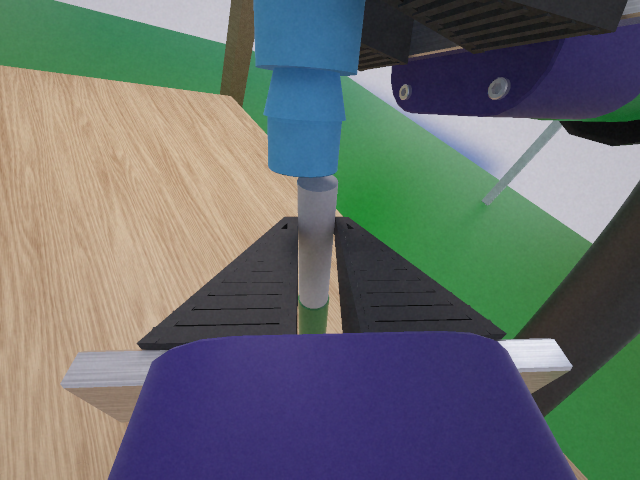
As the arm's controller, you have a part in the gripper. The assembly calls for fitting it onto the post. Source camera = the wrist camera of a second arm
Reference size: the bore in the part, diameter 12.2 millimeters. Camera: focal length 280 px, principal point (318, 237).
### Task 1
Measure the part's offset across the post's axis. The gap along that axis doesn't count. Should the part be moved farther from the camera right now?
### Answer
Yes
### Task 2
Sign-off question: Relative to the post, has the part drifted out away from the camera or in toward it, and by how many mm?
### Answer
In toward the camera, 2.2 mm
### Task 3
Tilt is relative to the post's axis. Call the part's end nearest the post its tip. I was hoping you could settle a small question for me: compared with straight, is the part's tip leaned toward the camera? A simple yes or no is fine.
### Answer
Yes
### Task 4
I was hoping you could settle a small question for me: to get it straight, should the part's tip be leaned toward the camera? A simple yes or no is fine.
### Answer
No
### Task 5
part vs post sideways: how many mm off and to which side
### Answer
4.2 mm, left
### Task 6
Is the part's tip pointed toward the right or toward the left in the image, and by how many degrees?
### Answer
Toward the left, 2°
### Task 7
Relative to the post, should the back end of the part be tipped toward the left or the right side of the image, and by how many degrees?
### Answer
Toward the left side, 2 degrees
